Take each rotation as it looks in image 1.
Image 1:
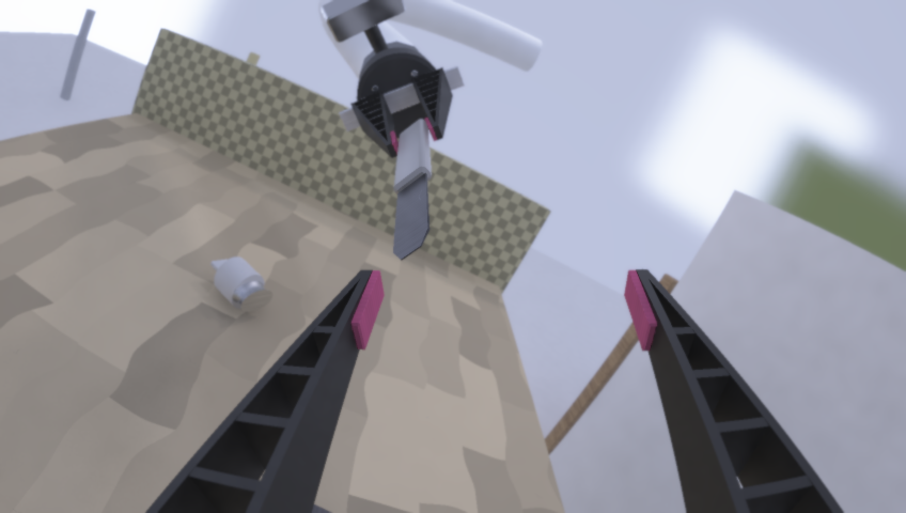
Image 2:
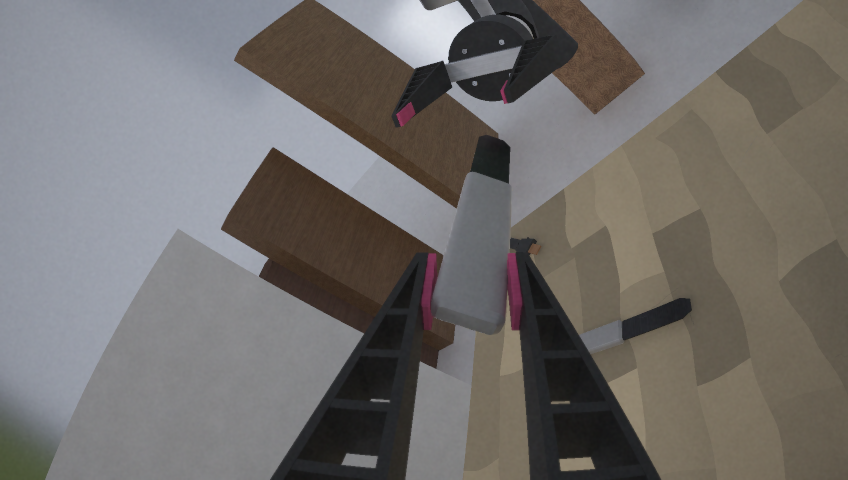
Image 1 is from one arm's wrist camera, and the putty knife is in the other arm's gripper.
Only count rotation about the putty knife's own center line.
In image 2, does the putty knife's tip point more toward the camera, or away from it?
Away
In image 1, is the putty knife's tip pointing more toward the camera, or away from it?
Toward
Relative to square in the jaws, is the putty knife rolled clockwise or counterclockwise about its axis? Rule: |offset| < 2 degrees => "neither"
Counterclockwise
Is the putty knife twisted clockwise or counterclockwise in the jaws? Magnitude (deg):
18 degrees counterclockwise
